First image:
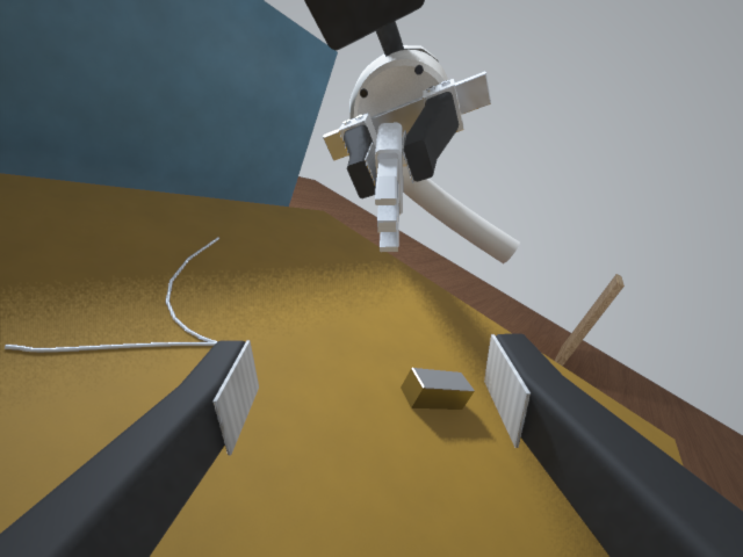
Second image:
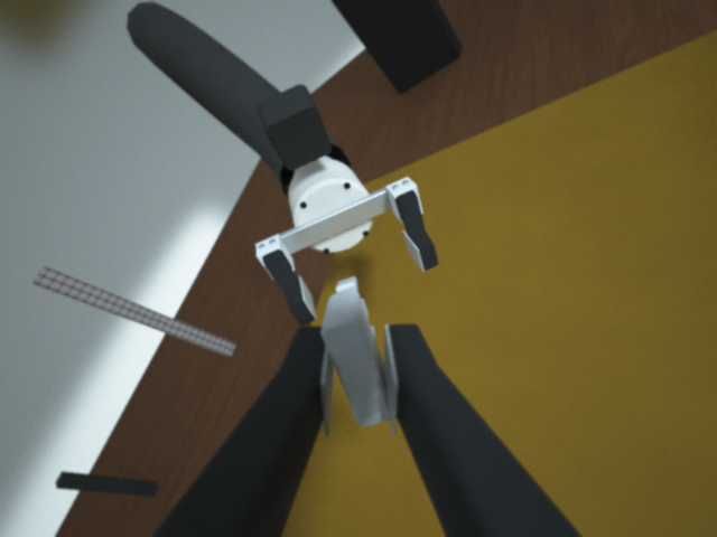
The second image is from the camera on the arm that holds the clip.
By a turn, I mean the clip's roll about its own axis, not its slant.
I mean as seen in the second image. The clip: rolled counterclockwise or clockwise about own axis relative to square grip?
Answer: Counterclockwise
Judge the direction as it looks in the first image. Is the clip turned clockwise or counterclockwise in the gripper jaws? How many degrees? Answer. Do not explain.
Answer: Clockwise, 18 degrees
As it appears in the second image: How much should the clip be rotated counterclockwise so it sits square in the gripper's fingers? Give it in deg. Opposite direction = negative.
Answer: -18
